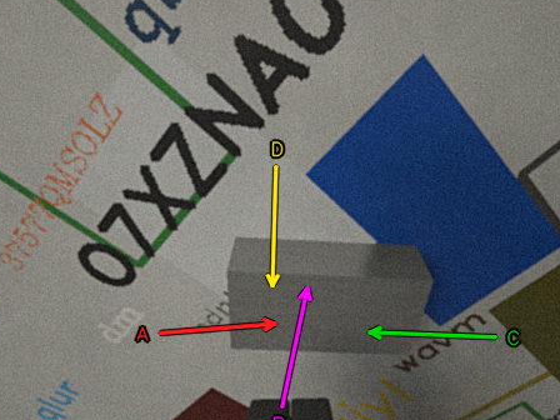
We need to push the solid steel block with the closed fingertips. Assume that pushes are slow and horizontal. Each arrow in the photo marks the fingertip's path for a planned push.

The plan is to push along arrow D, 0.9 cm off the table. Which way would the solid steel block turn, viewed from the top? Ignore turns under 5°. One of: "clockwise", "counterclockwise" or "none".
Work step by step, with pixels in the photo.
The push goes from [275, 166] to [272, 285].
In the photo, it goes mostly down.
The center of mass is at [323, 297]. Projected to the push's height, it's at [323, 292].
The push's line passes left of the center of mass.
Pushing down, left of the center of mass, turns it counterclockwise.
Answer: counterclockwise
